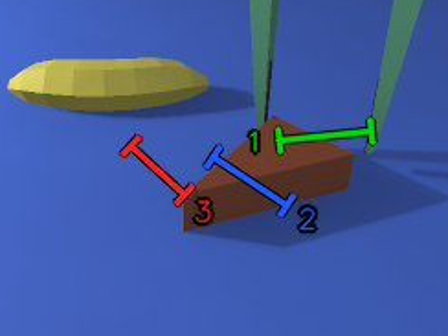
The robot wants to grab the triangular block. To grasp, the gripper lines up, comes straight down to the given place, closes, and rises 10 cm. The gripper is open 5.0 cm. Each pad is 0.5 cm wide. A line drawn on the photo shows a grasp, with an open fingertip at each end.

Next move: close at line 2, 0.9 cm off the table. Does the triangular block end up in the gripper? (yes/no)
yes
